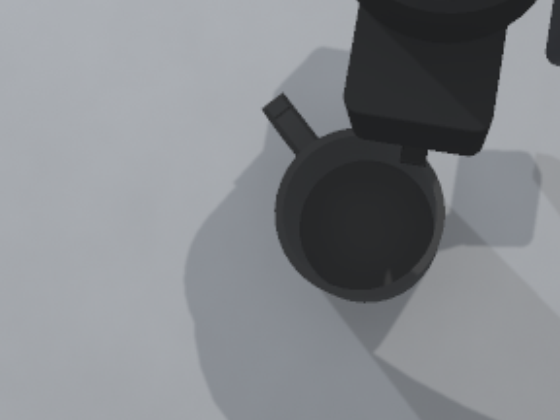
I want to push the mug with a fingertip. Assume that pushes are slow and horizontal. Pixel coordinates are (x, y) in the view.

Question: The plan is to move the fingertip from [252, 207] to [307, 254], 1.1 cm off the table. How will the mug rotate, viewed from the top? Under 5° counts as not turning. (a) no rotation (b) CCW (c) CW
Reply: b
